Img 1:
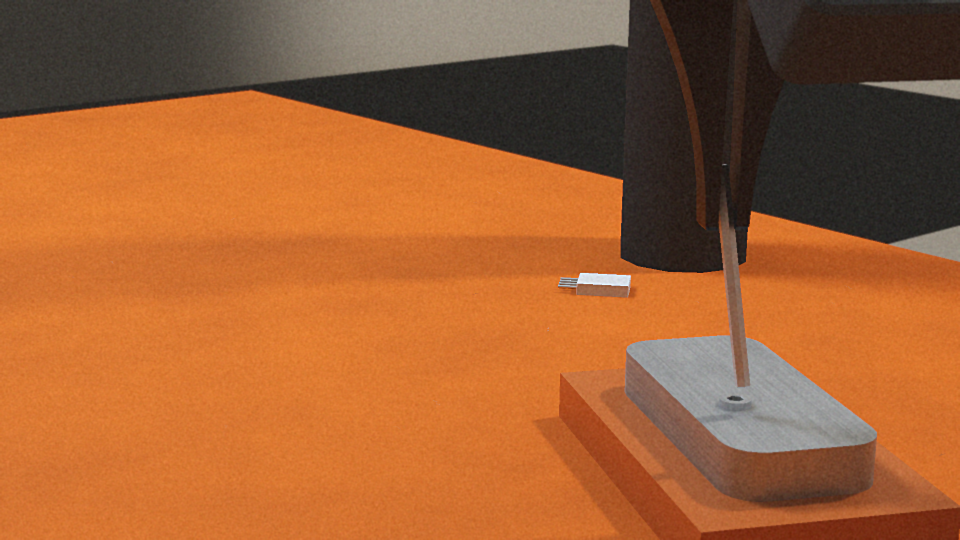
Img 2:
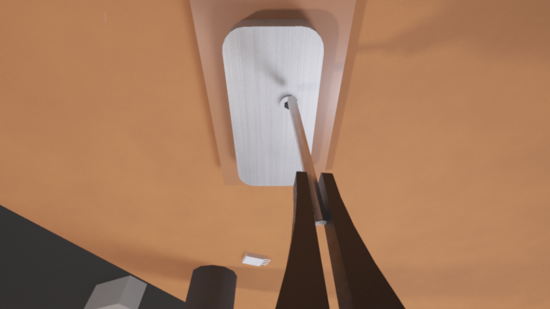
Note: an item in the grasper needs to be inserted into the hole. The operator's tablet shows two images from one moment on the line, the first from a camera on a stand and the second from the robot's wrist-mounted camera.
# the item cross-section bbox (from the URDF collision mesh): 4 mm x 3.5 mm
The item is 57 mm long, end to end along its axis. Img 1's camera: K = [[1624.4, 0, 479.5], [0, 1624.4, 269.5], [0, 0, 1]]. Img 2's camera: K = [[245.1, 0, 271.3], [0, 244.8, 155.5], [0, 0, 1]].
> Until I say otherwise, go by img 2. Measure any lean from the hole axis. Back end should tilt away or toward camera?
toward

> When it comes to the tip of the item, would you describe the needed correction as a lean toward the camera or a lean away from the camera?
Away

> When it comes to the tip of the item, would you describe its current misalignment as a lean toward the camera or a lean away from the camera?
Toward

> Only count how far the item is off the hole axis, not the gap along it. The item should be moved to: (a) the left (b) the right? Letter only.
a

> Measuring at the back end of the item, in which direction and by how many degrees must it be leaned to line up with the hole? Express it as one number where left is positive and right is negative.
+4°

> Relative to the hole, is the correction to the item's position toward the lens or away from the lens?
Away from the lens
